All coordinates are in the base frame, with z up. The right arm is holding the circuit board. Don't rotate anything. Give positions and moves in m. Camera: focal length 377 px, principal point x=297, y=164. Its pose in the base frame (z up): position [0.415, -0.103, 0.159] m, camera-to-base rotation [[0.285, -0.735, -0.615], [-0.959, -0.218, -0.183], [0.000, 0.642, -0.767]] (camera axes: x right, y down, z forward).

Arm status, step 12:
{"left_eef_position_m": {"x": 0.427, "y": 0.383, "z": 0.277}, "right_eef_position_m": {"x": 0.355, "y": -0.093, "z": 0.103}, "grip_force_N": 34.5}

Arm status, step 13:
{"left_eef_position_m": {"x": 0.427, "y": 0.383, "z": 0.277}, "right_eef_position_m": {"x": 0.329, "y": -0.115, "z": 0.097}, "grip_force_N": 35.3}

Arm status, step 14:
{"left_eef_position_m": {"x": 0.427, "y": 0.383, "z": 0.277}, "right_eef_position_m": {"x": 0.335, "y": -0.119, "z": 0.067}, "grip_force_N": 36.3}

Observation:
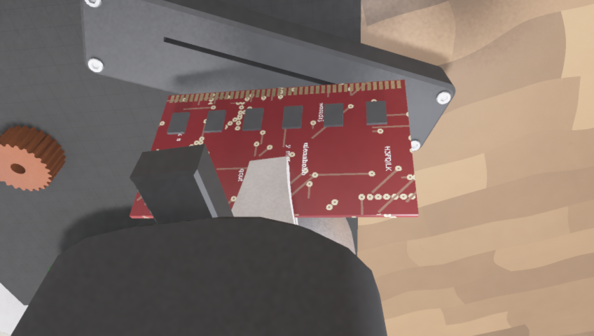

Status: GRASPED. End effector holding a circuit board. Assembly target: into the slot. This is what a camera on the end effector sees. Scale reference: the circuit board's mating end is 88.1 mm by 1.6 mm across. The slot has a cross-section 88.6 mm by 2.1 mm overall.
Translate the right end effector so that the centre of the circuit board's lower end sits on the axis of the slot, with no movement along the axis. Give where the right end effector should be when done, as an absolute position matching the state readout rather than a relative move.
{"x": 0.334, "y": -0.117, "z": 0.067}
